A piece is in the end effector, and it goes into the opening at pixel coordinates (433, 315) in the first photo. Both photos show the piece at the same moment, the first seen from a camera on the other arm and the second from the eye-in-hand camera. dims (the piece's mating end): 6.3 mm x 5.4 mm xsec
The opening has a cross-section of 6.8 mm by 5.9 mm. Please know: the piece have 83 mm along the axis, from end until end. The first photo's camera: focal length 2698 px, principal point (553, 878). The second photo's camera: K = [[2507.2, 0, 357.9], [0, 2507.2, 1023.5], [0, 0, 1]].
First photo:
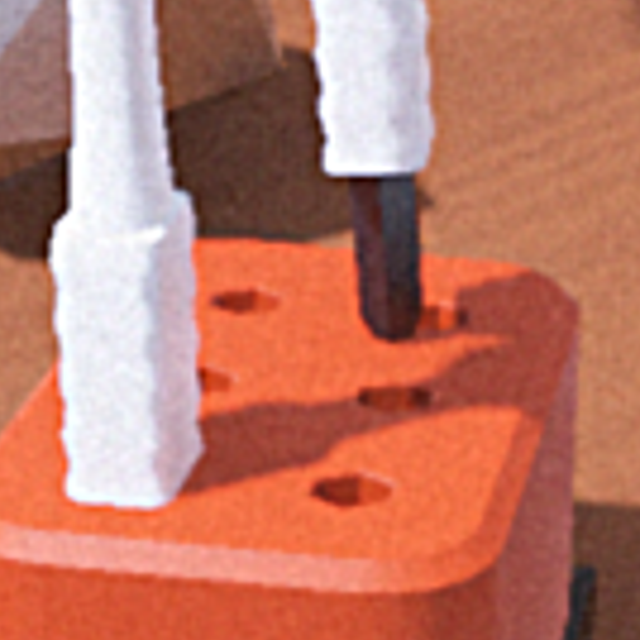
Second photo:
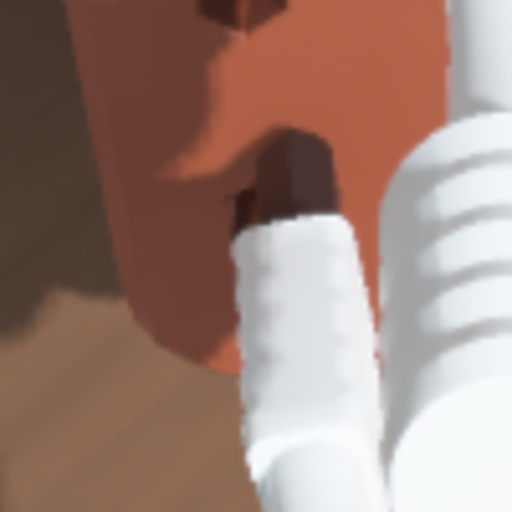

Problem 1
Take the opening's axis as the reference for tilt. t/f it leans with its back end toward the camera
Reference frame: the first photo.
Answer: true
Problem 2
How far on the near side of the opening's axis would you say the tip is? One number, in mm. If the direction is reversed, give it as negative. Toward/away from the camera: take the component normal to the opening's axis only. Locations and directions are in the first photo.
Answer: 5.5
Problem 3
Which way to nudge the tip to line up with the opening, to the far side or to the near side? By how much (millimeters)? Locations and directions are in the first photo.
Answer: Far side, 5.5 mm
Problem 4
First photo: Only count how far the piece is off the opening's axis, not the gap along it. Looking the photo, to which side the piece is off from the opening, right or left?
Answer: Left
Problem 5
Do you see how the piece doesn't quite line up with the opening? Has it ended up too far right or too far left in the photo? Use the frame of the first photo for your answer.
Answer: It's ended up too far left.
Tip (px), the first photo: (393, 334)
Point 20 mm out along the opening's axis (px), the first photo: (436, 86)
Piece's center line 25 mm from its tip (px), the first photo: (373, 42)
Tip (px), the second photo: (295, 149)
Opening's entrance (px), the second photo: (270, 217)
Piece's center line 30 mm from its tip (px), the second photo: (315, 431)
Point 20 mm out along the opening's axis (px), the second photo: (264, 408)
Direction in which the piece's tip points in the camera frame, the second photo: [-0.06, -0.81, 0.59]
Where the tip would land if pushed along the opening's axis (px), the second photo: (295, 146)
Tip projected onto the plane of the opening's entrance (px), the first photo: (393, 337)
